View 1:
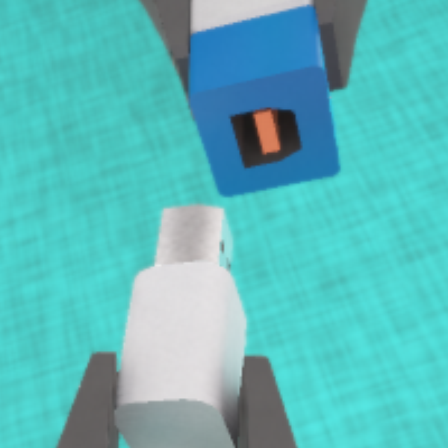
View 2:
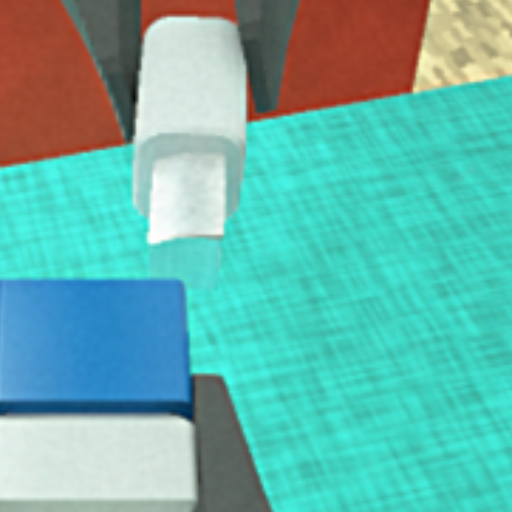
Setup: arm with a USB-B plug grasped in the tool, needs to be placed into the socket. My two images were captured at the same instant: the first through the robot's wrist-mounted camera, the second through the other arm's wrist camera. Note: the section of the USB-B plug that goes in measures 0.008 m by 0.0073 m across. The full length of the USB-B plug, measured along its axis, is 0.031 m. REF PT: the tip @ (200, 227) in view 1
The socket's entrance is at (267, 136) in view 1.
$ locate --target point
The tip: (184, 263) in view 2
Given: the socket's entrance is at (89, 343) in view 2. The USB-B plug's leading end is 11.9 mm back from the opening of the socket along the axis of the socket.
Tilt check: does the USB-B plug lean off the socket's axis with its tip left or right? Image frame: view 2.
Left
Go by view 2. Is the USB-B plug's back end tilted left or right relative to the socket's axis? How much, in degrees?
Right, 5°
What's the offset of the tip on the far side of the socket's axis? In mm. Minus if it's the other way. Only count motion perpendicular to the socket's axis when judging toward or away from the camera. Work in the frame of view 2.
3
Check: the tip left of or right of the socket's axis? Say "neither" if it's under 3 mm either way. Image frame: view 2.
Right
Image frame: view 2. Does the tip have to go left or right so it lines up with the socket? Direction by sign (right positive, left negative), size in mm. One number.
-9
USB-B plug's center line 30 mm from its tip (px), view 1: (176, 429)
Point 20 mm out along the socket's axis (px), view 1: (274, 248)
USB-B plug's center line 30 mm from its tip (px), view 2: (192, 73)
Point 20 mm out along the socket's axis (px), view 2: (89, 192)
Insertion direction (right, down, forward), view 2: [0.00, 0.82, -0.57]
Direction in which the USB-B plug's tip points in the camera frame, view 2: [-0.08, 0.82, -0.56]
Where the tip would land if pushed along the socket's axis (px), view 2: (190, 357)
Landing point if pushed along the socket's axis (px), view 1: (200, 163)
